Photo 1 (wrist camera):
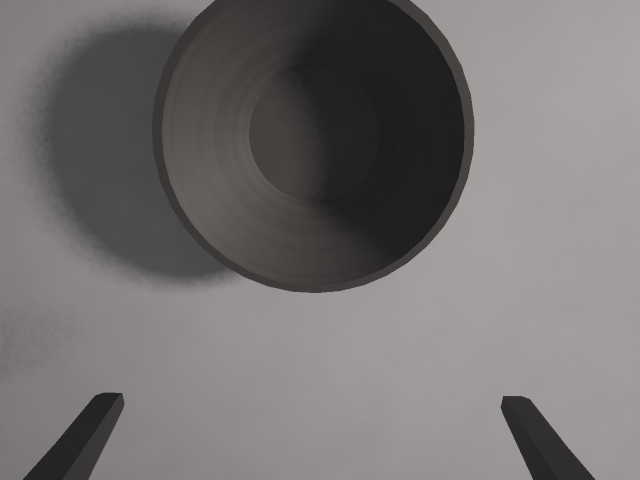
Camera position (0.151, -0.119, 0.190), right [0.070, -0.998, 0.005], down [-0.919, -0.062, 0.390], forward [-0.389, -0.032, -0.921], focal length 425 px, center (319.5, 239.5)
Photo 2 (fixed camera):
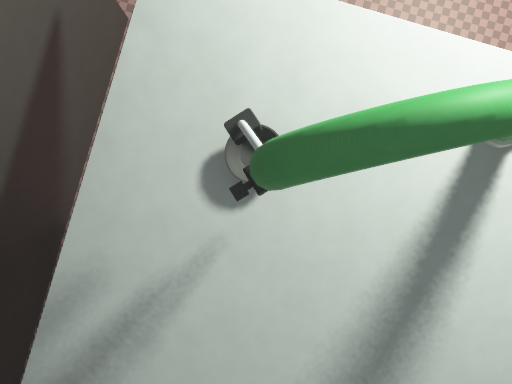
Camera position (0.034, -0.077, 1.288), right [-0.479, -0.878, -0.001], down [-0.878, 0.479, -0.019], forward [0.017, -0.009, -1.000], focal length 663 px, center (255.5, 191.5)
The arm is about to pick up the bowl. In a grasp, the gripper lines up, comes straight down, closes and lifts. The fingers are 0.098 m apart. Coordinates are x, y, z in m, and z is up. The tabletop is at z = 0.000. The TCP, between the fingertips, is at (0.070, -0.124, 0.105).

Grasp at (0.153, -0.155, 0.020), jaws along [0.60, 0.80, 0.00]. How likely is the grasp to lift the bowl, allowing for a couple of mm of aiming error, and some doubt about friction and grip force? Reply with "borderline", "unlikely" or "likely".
unlikely
